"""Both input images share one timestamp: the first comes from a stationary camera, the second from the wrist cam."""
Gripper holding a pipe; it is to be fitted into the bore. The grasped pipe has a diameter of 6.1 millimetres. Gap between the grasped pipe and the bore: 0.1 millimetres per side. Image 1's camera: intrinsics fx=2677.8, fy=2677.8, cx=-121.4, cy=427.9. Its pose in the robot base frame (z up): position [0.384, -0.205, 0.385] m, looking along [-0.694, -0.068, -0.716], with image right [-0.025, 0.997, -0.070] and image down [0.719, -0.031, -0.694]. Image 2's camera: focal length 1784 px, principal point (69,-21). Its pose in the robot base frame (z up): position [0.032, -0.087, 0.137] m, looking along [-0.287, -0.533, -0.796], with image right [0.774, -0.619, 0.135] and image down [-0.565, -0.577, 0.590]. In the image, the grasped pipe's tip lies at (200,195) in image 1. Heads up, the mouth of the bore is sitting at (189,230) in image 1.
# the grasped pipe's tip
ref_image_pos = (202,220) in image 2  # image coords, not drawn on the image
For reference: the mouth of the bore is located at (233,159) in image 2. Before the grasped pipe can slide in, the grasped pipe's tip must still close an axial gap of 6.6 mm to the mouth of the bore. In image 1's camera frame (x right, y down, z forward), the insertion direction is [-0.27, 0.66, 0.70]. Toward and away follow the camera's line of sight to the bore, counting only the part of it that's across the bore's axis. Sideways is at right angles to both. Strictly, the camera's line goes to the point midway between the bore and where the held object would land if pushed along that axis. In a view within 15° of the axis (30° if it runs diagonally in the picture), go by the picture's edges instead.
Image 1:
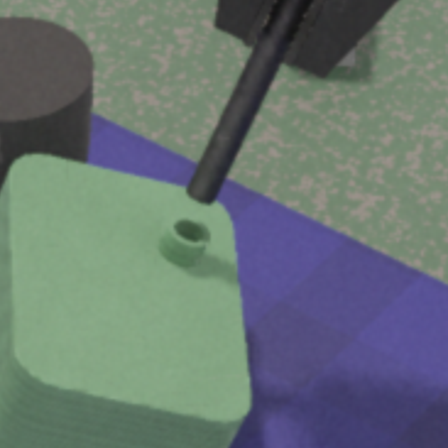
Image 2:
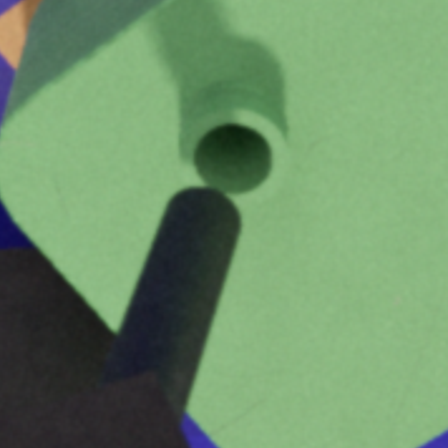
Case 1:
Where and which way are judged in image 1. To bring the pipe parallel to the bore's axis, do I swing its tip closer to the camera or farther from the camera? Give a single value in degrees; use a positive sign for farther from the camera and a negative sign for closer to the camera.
10.3
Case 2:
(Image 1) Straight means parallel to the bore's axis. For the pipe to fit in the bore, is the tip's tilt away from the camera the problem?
No
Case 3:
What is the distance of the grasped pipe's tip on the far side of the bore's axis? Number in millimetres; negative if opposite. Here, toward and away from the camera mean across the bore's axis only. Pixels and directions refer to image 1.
2.8
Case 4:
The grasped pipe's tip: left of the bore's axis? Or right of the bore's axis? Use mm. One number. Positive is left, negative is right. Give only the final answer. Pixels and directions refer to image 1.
1.1
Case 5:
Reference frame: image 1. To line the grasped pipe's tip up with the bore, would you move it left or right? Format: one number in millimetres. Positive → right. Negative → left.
1.1
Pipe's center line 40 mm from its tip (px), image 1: (284,20)
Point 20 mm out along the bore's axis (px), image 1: (226,154)
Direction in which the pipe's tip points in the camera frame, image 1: [-0.32, 0.77, 0.56]
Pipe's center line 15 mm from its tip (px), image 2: (163,334)
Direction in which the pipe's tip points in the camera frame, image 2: [0.25, -0.41, 0.88]
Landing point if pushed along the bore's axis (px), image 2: (204,180)
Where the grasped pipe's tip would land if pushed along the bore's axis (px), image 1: (188,220)
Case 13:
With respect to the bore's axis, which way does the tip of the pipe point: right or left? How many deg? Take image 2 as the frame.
Right, 9.6°
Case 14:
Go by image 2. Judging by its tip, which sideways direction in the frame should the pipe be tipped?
Left
